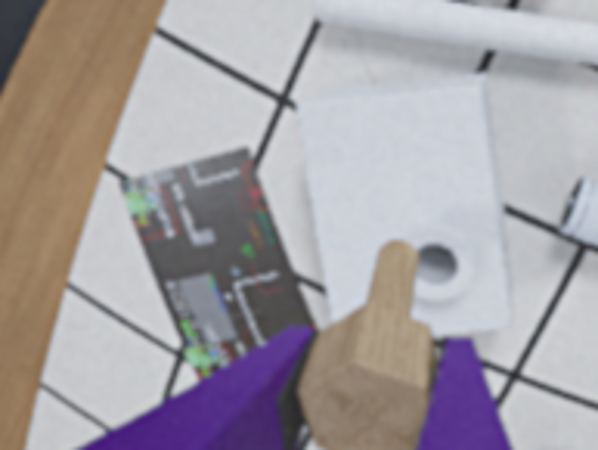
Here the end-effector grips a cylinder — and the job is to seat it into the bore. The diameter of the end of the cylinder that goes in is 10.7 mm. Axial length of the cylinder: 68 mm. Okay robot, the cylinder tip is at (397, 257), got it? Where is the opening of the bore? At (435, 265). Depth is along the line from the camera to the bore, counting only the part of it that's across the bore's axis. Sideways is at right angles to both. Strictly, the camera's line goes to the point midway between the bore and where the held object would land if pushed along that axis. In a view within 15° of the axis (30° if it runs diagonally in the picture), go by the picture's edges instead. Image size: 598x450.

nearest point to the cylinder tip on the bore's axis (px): (430, 281)

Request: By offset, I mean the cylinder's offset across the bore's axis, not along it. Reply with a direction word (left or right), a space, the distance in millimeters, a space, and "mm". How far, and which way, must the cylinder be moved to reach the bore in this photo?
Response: right 9.7 mm
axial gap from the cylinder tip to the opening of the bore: 11.7 mm

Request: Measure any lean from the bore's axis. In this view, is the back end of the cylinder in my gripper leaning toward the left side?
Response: No

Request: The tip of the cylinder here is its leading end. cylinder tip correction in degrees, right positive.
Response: 6

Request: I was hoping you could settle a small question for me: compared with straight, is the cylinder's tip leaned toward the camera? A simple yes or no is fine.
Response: Yes

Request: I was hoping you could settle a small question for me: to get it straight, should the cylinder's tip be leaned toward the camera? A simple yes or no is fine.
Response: No
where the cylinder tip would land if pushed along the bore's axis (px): (404, 243)
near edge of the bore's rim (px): (443, 245)

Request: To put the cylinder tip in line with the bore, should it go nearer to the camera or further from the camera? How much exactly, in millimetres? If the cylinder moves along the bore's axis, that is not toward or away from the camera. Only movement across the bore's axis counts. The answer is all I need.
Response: 2.8 mm further

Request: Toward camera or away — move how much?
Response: 2.8 mm away from the camera.
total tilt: 7 degrees
